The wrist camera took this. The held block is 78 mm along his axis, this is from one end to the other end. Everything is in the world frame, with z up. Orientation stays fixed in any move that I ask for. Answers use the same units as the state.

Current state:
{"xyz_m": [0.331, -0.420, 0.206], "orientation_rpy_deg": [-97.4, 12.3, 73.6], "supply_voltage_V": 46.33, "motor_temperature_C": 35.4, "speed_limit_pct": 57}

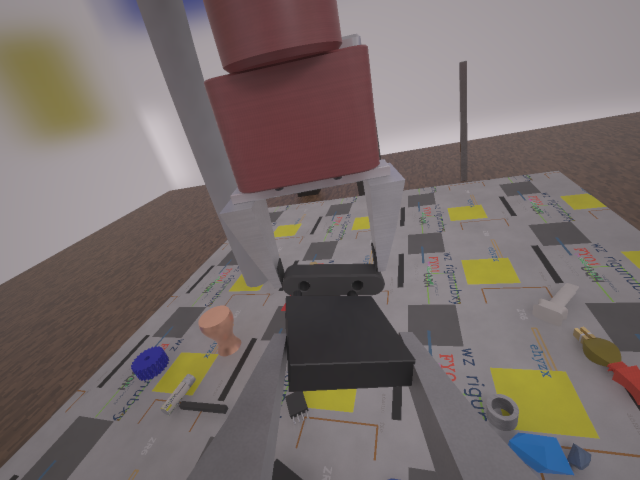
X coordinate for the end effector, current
0.331 m
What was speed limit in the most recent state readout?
57%
